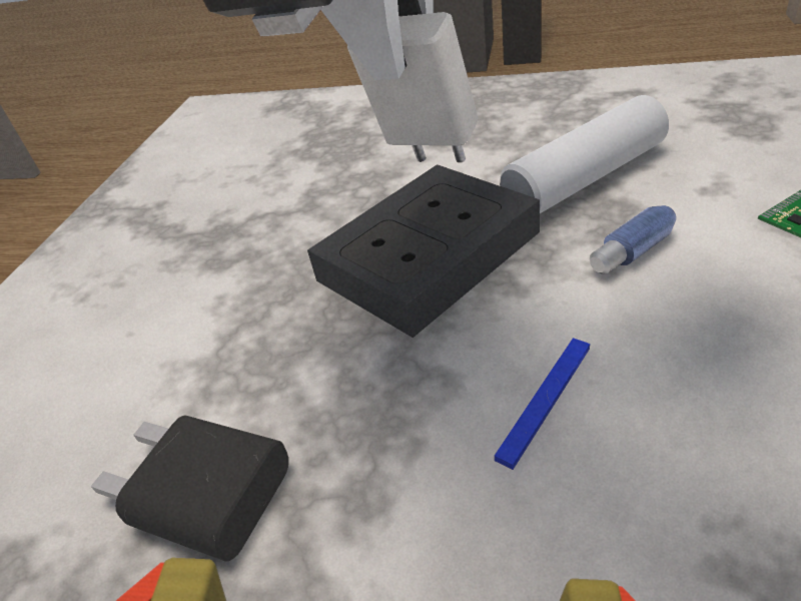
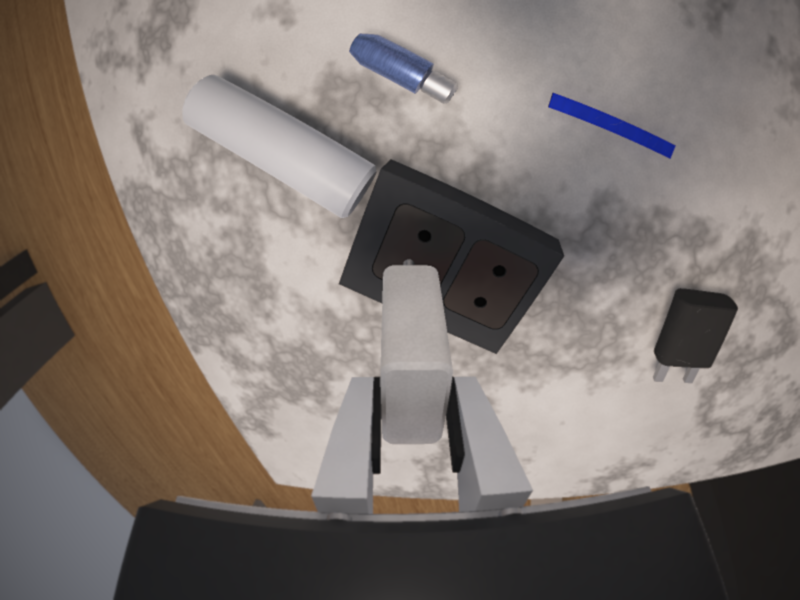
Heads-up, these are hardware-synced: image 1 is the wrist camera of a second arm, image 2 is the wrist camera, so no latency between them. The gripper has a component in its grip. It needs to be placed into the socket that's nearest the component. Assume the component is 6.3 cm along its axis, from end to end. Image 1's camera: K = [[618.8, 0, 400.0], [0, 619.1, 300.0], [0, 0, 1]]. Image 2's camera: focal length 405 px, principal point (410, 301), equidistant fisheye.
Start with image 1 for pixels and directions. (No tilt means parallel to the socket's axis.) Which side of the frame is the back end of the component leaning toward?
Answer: Left
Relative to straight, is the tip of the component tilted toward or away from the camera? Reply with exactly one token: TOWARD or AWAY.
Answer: AWAY
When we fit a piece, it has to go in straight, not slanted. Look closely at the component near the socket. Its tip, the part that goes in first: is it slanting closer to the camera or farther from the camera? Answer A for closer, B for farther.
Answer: B
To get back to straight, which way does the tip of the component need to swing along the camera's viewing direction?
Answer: Toward the camera
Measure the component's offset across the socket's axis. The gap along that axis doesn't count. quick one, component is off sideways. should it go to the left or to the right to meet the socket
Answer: to the right
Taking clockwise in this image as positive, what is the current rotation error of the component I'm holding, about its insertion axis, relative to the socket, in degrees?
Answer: -19.7°
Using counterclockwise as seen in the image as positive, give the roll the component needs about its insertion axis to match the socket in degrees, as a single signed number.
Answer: -19.7
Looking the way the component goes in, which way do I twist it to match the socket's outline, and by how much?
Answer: Clockwise, 19.7°
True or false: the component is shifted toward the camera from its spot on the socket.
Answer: True
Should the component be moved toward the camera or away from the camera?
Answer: away from the camera
